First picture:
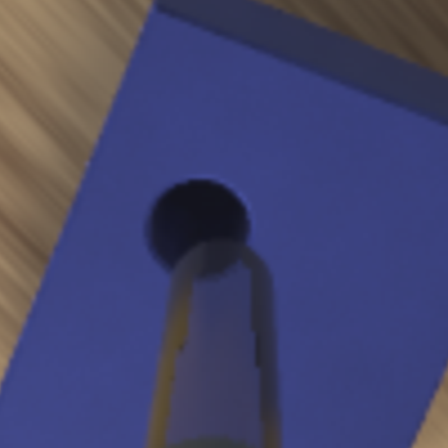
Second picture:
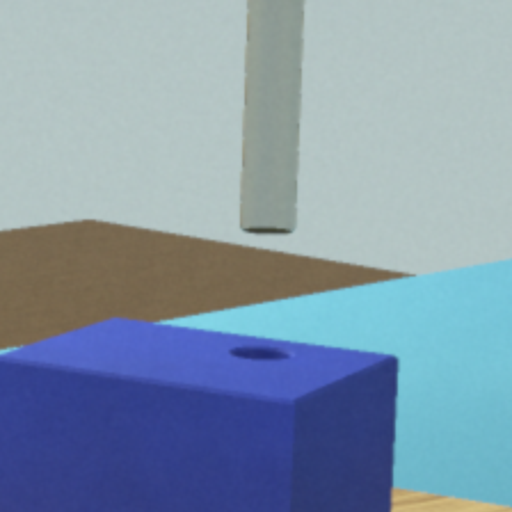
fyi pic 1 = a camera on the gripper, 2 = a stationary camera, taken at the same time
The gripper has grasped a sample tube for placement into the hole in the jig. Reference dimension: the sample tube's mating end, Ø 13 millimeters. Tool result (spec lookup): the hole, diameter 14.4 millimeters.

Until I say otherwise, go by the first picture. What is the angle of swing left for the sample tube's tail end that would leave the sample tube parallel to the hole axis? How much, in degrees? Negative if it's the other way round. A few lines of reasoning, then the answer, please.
Tip at (221, 288)
30 mm back along its center line: (217, 371)
If it were straight, that would be at (220, 371)
The difference has a component of 2.5 px left
At about 9.38 px/mm, that's 2.5 / 9.38 = 0.3 mm
Its tail end leans asin(0.3 / 30) = 1° that way, so its tip points right
Final answer: -1
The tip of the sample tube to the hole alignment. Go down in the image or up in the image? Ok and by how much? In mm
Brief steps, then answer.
Tip at (221, 288), hole at (199, 229)
Gap along the axis ≈ 30.0 mm
Pushed straight in, it lands at (223, 226)
Its miss has a component of 3.0 px up in the image
Scale that way ≈ 6.87 px/mm
Offset = 3.0 / 6.87 = 0.4 mm
Final answer: down, 0.4 mm
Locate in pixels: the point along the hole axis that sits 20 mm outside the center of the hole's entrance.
(197, 269)
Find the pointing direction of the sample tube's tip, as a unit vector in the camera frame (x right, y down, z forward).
[-0.01, -0.15, 0.99]
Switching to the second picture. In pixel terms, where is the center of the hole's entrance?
(261, 353)
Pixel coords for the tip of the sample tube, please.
(267, 231)
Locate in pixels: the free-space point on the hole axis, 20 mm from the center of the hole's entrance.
(264, 270)
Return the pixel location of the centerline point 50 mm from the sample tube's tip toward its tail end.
(275, 16)
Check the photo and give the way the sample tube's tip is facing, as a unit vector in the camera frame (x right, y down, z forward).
[-0.02, 0.98, 0.17]
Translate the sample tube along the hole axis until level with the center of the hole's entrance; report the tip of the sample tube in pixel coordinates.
(262, 356)
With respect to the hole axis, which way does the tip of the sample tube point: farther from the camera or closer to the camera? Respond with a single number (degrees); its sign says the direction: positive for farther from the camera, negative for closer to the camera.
-1
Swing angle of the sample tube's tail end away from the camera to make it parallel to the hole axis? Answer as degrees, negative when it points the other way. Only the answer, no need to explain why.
-1
